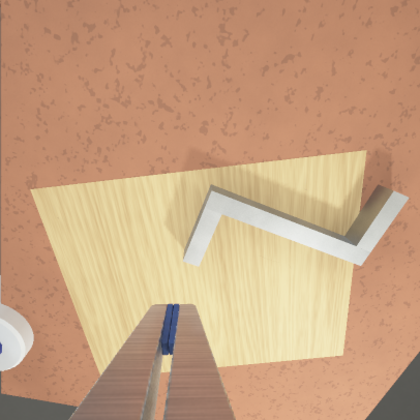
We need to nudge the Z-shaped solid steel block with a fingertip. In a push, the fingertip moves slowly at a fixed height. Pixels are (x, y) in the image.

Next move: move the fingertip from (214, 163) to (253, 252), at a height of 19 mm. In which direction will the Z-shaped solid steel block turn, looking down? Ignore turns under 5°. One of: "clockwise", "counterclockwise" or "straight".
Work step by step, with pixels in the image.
In the image, it goes mostly down.
The center of mass is at (287, 225).
The push's line passes left of the center of mass.
Pushing down, left of the center of mass, turns it counterclockwise.
Answer: counterclockwise
